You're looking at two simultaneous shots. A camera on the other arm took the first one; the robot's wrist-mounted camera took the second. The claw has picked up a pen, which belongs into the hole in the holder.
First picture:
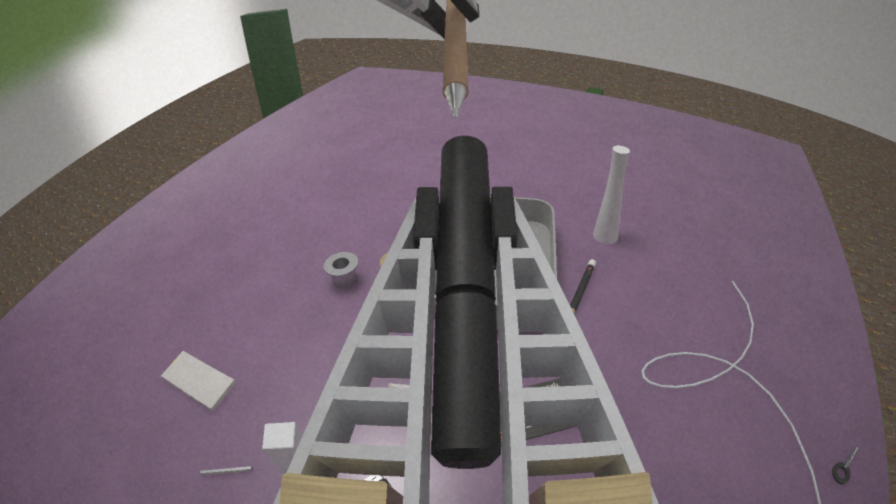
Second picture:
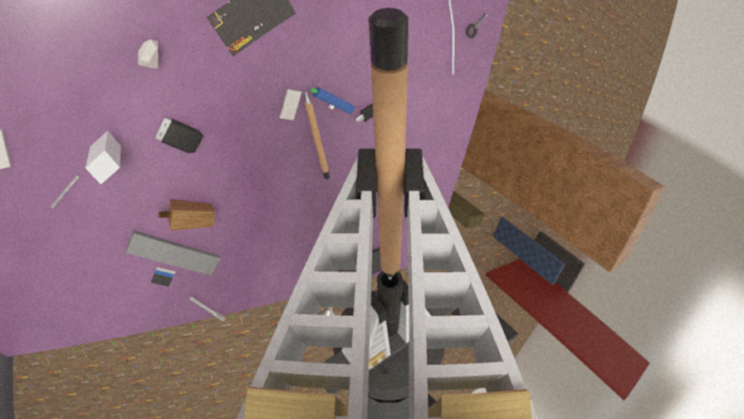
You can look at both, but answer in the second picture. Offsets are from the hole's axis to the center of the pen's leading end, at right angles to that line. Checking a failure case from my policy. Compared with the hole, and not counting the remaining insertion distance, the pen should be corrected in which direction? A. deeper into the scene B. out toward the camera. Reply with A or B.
A
